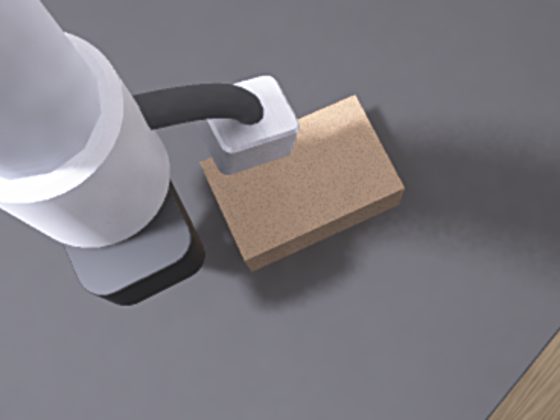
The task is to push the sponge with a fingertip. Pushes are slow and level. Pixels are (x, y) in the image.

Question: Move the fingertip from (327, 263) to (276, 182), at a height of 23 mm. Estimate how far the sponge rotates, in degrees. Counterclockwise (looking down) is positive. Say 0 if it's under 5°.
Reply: -21

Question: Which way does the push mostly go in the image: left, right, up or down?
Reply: up
